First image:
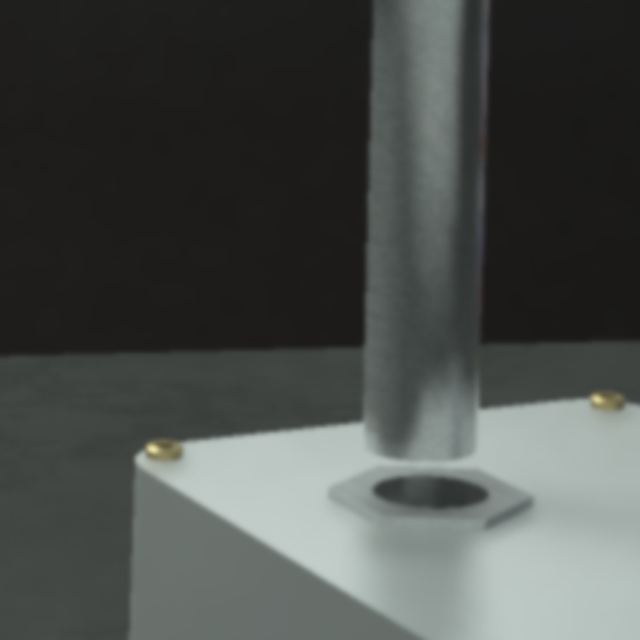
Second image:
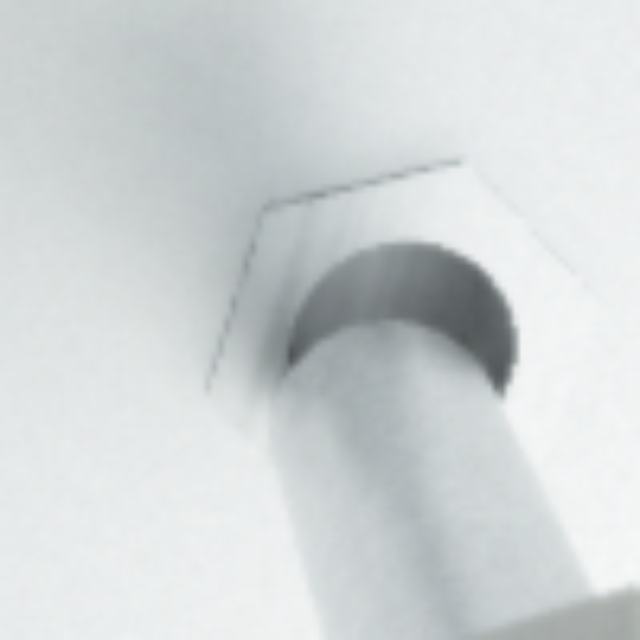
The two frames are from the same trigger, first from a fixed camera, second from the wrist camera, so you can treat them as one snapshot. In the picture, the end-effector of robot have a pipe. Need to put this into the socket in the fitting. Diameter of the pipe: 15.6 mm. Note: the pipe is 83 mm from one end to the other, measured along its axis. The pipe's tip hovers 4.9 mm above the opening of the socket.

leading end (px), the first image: (419, 446)
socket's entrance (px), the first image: (430, 491)
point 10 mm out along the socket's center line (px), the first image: (433, 418)
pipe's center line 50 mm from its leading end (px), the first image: (429, 82)
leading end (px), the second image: (384, 430)
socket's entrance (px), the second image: (404, 351)
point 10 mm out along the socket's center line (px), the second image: (426, 398)
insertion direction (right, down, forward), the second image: [-0.25, -0.32, 0.92]
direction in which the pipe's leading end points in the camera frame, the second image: [-0.25, -0.33, 0.91]
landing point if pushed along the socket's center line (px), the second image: (375, 406)
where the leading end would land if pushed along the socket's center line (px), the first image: (418, 482)
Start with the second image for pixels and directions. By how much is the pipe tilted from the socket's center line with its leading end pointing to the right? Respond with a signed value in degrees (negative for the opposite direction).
0.0
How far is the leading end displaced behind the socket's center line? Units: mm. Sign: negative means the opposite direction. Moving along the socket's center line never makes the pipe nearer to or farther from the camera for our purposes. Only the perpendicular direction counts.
3
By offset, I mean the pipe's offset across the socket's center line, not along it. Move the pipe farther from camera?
No
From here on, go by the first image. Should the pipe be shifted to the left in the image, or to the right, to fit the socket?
It should be shifted to the right.
